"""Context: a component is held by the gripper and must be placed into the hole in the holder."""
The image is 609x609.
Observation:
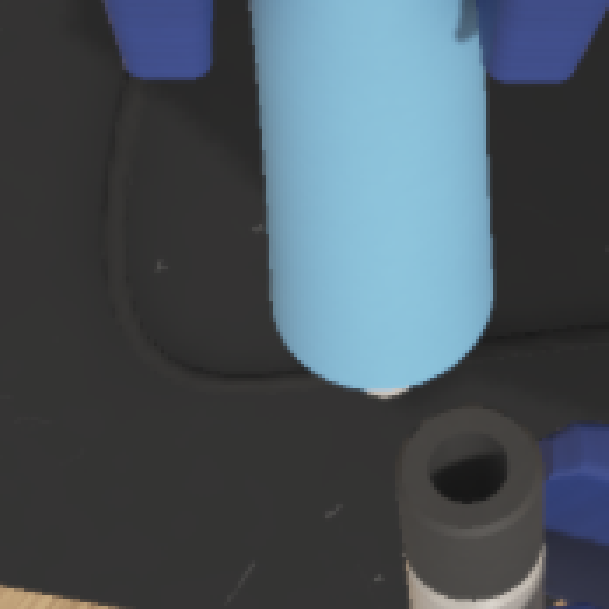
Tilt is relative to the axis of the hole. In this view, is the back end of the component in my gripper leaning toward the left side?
No
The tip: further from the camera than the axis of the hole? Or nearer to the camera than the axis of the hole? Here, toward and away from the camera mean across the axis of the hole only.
further
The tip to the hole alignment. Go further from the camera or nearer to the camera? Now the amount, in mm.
nearer, 7 mm
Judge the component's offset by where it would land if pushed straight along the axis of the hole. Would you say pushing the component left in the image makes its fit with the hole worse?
Yes
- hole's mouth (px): (468, 467)
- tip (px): (385, 367)
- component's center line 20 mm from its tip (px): (375, 172)
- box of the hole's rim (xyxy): [428, 431, 509, 503]
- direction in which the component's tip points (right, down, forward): [0.14, 0.34, 0.93]
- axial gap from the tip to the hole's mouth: 0 mm
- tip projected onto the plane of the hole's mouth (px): (385, 369)
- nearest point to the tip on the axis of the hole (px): (468, 465)
